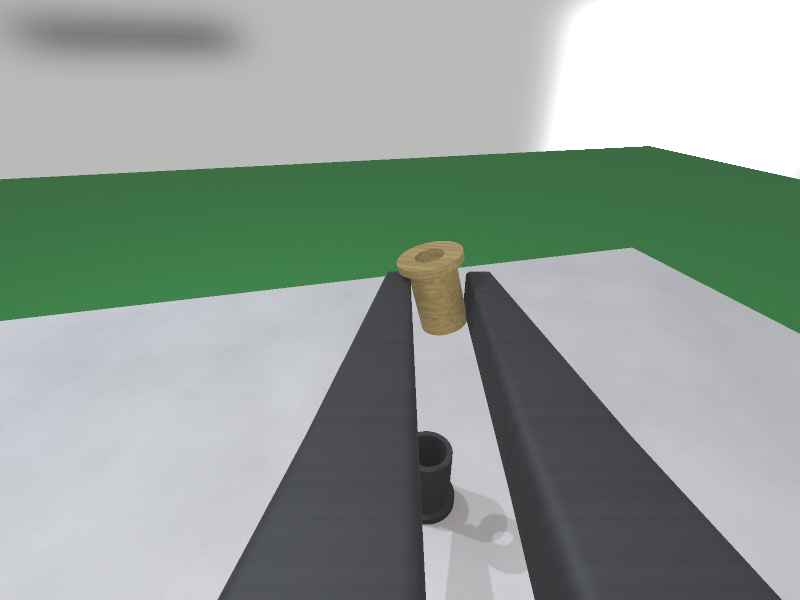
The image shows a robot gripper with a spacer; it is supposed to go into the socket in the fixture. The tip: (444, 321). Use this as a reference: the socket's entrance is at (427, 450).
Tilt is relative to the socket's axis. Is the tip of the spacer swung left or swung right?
It's swung right.
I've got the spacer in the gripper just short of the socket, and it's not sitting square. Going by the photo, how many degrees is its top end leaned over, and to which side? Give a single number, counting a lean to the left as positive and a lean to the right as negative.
13.6°
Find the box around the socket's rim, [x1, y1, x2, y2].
[408, 435, 446, 466]
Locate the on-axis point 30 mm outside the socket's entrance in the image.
(431, 381)
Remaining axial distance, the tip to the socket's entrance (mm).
51 mm
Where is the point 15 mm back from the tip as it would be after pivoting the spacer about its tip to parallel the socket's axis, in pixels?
(447, 272)
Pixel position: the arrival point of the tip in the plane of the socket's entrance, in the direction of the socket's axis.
(435, 450)
